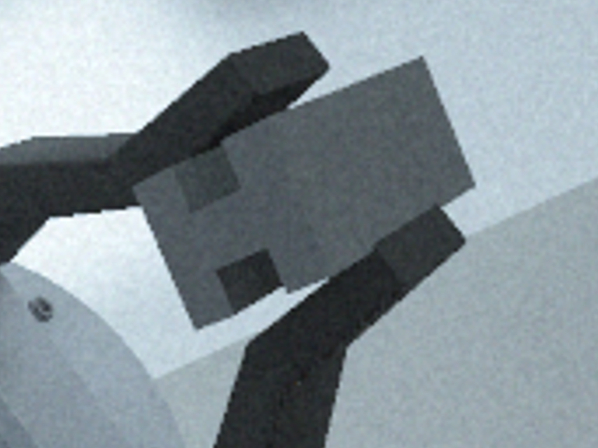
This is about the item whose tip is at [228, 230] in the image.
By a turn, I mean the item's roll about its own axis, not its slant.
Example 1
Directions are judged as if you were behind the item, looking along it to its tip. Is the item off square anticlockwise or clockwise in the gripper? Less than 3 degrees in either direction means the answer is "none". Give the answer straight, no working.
Anticlockwise
